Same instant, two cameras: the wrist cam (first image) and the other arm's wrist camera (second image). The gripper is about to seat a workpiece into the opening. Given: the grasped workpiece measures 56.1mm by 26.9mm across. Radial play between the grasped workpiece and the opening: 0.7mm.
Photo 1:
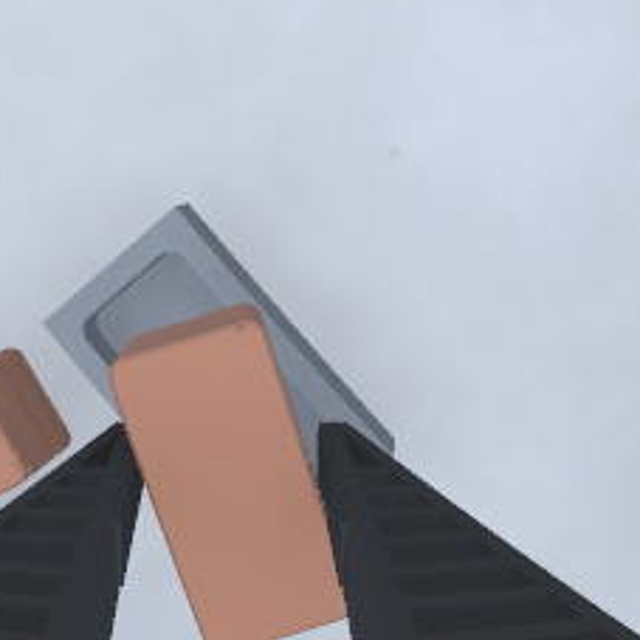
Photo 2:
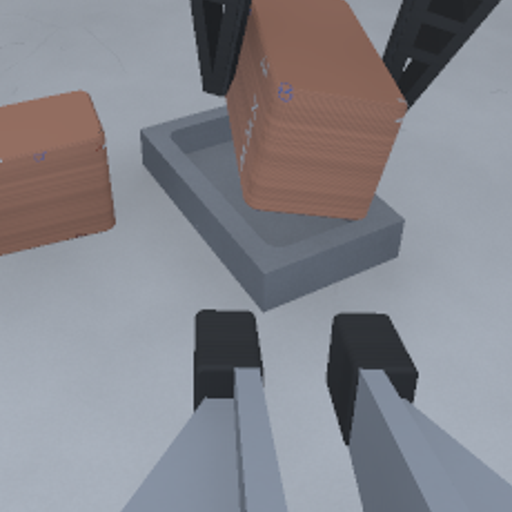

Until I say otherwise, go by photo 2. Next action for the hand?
Swing the workpiece's rear end 11° left, pivoting on its leading end. Roll it 23° counterclockwise, as seen from its rear end. Move the workpiece 5.9 mm left and 9.6 mm away from the camera. Then guide it straight in.
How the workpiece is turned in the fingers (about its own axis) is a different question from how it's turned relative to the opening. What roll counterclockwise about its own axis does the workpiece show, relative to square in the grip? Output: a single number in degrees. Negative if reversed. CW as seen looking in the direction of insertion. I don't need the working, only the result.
18
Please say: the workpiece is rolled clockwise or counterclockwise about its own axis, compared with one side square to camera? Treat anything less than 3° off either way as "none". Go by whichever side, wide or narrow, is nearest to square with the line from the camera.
counterclockwise
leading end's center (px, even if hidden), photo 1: [234, 453]
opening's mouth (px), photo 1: [212, 391]
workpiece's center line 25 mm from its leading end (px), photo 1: [234, 491]
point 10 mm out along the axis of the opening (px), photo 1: [202, 403]
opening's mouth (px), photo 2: [262, 169]
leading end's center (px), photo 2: [287, 143]
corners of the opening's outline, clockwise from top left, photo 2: [165, 133], [253, 108], [373, 213], [272, 251]
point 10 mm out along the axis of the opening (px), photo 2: [262, 137]
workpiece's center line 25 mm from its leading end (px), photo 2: [314, 48]
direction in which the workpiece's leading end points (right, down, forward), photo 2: [-0.22, 0.73, 0.64]
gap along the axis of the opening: 14.6 mm
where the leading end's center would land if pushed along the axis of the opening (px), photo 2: [284, 192]
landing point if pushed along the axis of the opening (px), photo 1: [247, 432]
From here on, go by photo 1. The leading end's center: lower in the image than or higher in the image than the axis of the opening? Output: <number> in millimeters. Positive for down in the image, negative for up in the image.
8.6
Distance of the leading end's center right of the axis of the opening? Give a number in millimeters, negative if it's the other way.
7.3
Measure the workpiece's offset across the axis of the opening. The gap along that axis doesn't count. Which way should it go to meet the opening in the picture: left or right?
Left
